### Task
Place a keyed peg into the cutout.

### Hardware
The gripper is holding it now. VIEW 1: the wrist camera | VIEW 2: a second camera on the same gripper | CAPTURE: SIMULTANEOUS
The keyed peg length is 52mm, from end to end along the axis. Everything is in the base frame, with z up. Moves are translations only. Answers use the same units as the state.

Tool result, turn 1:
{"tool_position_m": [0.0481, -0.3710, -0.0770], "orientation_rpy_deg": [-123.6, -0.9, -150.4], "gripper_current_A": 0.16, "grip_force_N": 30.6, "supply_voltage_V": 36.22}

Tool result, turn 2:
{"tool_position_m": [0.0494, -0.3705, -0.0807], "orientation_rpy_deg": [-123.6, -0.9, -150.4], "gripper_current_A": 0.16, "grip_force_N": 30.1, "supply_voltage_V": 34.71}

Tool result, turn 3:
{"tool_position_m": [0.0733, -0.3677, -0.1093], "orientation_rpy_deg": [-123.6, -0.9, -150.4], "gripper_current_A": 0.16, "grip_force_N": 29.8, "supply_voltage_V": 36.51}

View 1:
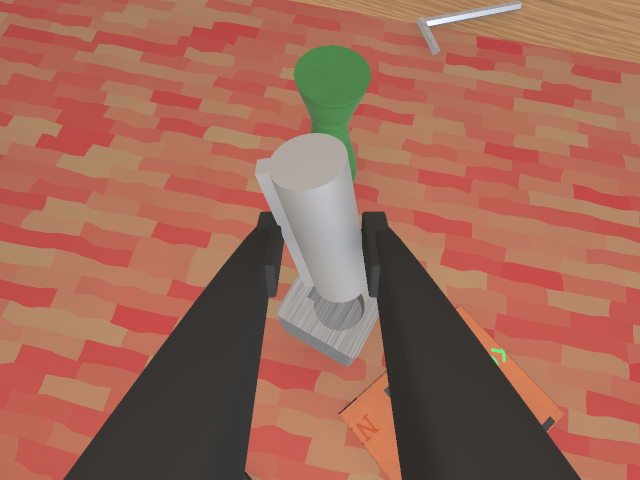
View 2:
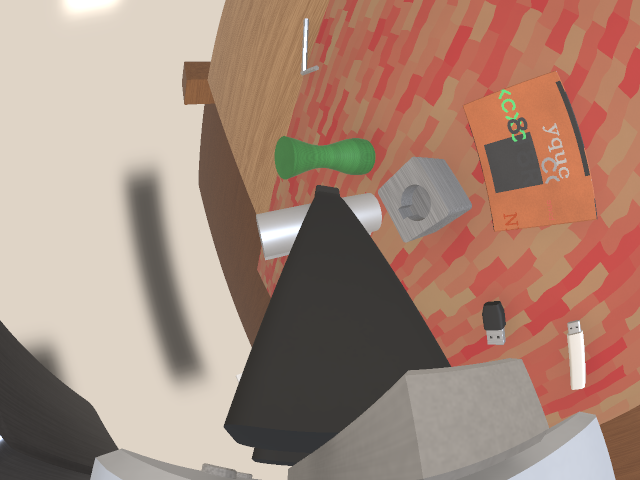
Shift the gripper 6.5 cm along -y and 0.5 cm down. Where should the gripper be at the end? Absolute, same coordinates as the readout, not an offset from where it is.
[0.0733, -0.4327, -0.1143]
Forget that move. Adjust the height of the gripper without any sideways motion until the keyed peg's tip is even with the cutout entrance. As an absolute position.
[0.0733, -0.3677, -0.1441]
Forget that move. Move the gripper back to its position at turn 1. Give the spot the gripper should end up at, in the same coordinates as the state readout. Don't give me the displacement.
[0.0481, -0.3710, -0.0770]
